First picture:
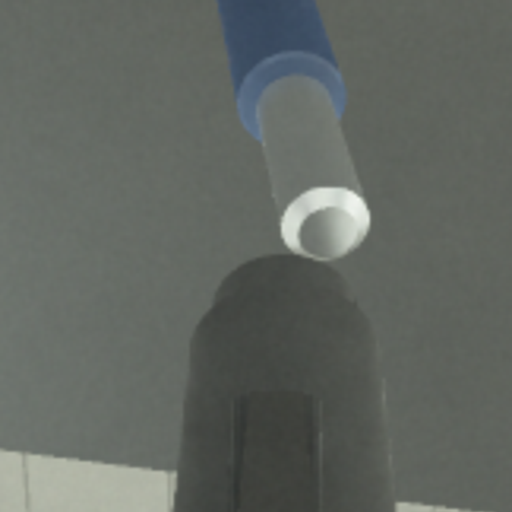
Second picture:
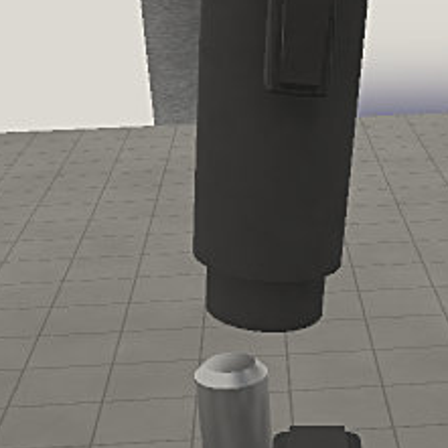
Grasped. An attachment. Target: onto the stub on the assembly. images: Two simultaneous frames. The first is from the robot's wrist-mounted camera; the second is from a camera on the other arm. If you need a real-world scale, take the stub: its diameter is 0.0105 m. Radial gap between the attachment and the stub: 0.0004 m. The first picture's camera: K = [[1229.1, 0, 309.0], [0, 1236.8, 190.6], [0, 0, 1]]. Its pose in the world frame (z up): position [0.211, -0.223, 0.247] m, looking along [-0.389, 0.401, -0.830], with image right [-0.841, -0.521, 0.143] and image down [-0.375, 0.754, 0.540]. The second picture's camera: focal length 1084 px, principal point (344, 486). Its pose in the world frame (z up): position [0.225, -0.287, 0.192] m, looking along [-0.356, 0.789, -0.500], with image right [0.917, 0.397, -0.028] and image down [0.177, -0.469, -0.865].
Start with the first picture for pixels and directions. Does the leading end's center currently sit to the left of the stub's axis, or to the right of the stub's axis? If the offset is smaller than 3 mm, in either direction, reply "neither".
left
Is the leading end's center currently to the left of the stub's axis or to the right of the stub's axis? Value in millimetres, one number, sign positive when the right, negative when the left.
-7
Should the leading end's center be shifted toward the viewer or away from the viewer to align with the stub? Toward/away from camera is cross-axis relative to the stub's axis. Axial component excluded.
toward
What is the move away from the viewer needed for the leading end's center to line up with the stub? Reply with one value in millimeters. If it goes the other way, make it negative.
-7
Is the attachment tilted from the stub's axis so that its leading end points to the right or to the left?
right
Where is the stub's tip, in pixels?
(327, 232)
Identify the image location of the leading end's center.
(284, 313)
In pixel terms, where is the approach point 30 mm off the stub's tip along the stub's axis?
(376, 410)
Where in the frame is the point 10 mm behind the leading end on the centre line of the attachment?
(284, 369)
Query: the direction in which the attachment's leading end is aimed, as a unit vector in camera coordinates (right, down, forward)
[-0.02, -0.53, 0.85]
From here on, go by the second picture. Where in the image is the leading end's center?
(263, 310)
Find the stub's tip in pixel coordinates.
(230, 362)
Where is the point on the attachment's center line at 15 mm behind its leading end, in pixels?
(270, 209)
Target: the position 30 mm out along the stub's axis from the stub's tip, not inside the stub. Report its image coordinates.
(211, 146)
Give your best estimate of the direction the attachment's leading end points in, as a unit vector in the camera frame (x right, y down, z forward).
[-0.10, 0.86, 0.50]
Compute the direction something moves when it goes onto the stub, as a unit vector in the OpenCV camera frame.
[0.03, 0.87, 0.50]
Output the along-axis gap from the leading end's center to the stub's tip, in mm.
4
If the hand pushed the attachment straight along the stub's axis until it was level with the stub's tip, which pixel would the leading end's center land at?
(265, 338)
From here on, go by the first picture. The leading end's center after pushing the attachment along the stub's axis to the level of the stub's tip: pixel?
(280, 289)
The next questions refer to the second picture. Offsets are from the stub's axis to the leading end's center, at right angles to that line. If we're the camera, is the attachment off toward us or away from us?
away from us
